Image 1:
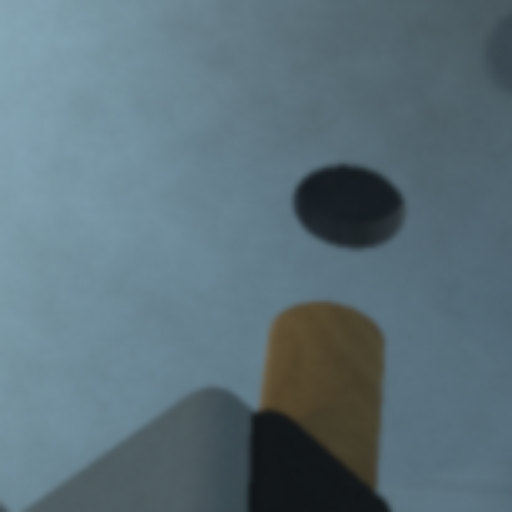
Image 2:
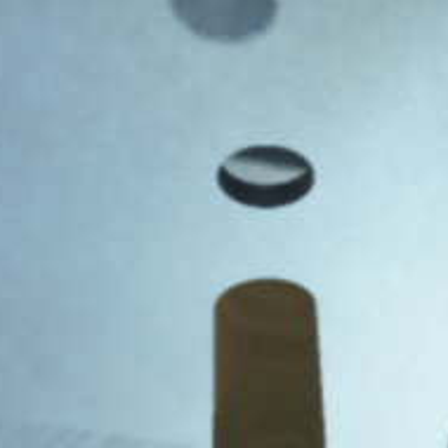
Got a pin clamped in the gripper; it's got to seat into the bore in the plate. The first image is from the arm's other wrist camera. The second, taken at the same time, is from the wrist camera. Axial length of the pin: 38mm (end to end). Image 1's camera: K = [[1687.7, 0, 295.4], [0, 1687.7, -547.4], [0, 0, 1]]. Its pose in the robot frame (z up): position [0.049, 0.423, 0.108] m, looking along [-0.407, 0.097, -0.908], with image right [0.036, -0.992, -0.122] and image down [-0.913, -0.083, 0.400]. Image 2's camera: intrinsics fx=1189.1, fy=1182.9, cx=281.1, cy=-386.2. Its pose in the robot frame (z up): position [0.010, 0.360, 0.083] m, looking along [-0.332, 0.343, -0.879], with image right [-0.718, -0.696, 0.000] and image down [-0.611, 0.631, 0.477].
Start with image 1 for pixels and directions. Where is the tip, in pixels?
[326, 341]

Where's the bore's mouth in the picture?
[349, 207]

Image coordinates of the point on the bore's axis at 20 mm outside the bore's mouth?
[319, 462]

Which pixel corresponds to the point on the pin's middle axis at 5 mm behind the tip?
[320, 410]

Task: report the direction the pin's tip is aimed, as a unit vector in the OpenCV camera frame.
[0.10, -0.44, 0.89]

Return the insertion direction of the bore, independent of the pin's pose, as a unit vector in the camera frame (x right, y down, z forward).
[0.12, -0.40, 0.91]

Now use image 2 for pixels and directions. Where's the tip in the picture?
[265, 308]

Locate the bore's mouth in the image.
[266, 177]

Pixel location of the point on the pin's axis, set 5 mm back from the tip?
[267, 375]

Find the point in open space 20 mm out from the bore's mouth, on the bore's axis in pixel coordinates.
[262, 428]

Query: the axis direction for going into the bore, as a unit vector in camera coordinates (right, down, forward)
[0.00, -0.48, 0.88]

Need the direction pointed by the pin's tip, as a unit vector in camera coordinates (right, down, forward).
[-0.04, -0.49, 0.87]

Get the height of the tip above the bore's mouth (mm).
11.0 mm

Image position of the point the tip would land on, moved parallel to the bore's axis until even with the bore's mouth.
[266, 182]

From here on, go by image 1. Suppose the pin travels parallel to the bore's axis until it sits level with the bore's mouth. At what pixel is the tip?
[342, 211]

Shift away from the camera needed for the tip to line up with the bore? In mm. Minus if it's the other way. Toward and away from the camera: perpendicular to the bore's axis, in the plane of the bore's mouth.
-0.6
